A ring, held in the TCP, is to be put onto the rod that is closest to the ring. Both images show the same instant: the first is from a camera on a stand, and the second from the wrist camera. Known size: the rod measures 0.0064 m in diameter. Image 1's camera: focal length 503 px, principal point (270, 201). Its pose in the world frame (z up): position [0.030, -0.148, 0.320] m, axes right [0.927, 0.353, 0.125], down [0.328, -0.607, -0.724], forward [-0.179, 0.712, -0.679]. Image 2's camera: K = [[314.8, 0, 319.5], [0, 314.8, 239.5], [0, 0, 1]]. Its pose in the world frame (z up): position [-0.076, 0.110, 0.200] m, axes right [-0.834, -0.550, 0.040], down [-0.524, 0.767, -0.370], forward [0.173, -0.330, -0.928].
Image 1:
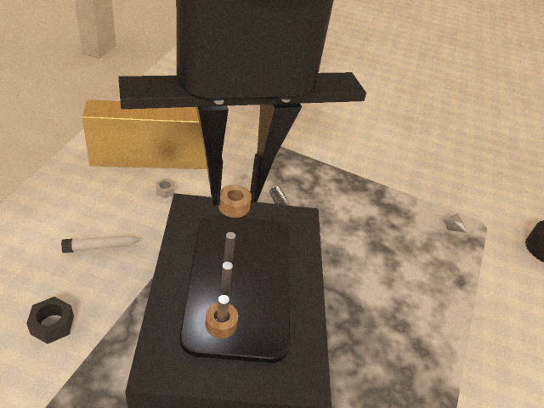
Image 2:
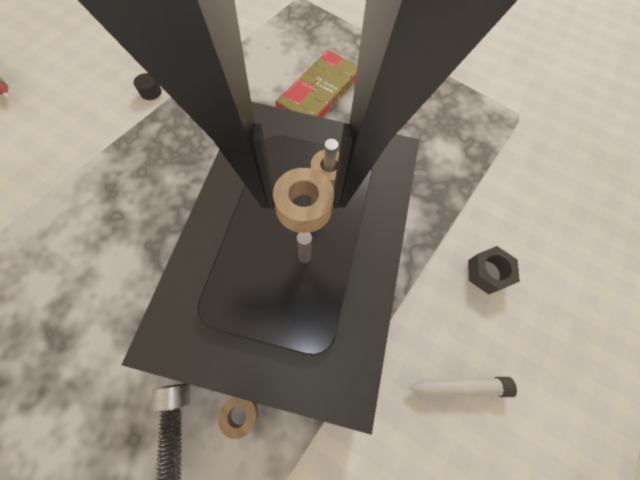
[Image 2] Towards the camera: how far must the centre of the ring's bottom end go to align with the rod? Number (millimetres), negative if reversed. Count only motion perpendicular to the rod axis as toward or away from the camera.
0
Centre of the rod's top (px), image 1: (230, 235)
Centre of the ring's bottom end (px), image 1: (234, 206)
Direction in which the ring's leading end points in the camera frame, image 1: [-0.13, 0.72, 0.68]
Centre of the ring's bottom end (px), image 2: (303, 207)
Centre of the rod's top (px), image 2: (304, 237)
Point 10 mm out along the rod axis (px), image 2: (304, 228)
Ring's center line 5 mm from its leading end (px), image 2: (303, 200)
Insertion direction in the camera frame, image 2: [-0.04, 0.37, 0.93]
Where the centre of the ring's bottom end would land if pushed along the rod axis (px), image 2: (304, 236)
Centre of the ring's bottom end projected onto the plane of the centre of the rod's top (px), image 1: (231, 236)

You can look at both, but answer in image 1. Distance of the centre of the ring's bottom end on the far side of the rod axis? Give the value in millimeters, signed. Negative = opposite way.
0
